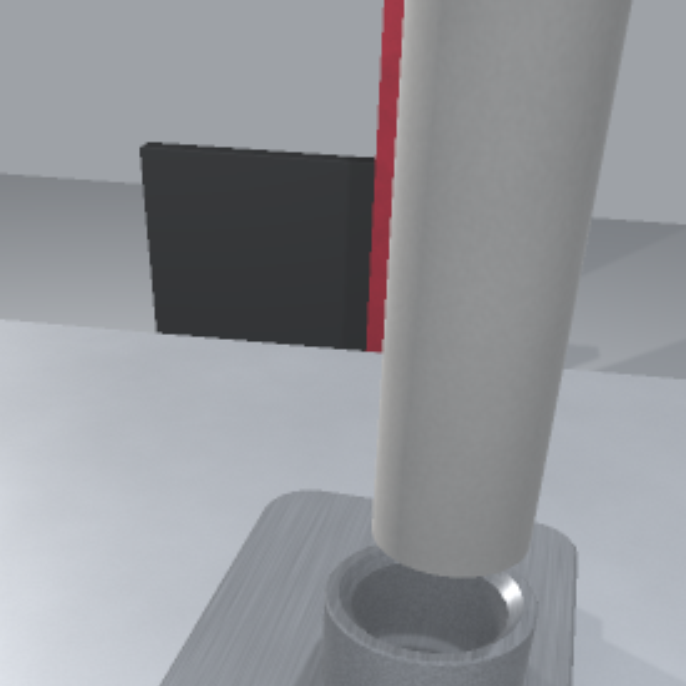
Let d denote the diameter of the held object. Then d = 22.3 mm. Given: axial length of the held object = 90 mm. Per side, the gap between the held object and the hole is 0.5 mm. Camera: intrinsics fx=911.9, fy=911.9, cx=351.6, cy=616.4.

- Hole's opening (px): (430, 594)
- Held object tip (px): (450, 532)
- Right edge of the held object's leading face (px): (530, 541)
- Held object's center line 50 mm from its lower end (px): (500, 135)
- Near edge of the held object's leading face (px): (446, 576)
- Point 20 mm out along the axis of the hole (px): (444, 473)
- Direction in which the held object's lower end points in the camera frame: [-0.04, 0.80, 0.61]
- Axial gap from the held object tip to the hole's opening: 0.0106 m
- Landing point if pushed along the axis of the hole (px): (443, 593)
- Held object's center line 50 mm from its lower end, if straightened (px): (500, 135)
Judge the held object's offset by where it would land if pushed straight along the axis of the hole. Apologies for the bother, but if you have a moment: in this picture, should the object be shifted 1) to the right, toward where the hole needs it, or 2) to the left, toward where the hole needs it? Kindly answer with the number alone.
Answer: 2
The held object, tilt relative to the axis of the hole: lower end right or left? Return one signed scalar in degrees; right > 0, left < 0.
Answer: 0
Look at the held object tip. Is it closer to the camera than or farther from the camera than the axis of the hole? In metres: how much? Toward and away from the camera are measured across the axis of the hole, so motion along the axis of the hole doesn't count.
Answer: Farther, 0.0007 m
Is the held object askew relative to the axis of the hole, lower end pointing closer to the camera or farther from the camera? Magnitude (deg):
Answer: 0°
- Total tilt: 0°
